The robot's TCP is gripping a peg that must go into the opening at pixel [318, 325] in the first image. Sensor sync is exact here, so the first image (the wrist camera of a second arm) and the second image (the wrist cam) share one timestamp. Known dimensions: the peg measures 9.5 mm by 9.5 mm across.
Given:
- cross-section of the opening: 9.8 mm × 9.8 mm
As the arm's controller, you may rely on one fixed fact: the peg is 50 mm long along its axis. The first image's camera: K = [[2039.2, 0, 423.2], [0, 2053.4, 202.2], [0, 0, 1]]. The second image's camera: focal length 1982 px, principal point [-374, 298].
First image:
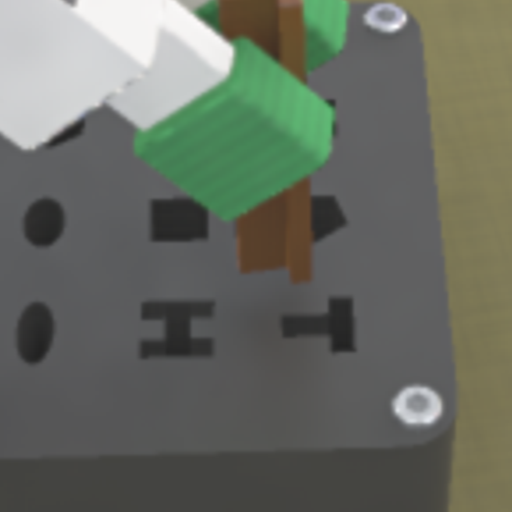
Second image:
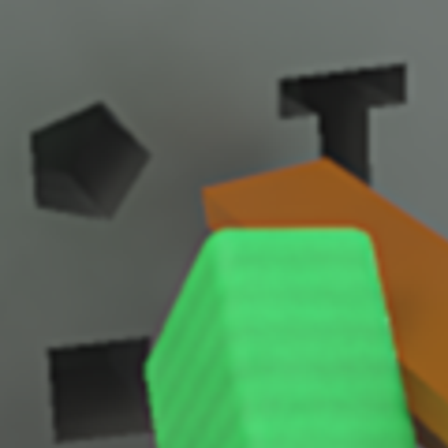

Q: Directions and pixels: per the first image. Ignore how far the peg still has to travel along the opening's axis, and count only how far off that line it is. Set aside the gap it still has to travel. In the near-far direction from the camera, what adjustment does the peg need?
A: Move it nearer the camera.

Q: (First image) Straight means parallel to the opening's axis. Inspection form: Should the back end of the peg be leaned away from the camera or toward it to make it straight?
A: The back end should be leaned 2° away from the camera.

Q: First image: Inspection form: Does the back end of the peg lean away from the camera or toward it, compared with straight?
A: The back end leans 2° toward the camera.

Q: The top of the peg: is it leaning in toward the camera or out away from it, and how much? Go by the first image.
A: In toward the camera, 2 degrees

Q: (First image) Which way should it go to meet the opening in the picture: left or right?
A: Right

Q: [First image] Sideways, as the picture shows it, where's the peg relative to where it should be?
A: Too far left

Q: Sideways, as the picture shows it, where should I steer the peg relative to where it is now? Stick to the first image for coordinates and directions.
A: Further right

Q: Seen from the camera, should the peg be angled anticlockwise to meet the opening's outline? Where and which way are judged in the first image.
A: No

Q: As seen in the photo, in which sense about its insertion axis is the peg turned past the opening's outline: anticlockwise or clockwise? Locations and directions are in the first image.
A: anticlockwise

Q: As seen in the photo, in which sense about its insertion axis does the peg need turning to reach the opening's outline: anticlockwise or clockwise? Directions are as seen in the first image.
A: clockwise
